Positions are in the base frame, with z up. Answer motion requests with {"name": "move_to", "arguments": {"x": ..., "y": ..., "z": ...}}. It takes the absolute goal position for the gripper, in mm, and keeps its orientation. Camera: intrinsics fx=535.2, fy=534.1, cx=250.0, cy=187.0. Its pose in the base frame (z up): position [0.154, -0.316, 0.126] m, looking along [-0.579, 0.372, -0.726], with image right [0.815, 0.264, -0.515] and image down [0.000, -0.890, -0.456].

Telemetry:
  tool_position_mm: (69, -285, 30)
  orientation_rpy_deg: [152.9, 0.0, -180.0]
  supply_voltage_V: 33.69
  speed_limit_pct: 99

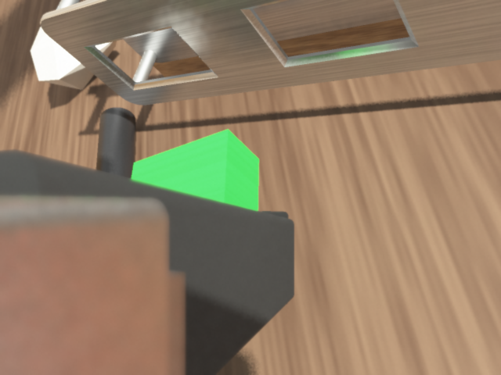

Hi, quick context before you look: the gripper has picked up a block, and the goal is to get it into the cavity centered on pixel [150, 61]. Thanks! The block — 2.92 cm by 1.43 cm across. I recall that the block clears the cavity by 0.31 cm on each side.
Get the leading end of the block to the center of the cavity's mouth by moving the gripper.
{"name": "move_to", "arguments": {"x": 37, "y": -249, "z": 31}}
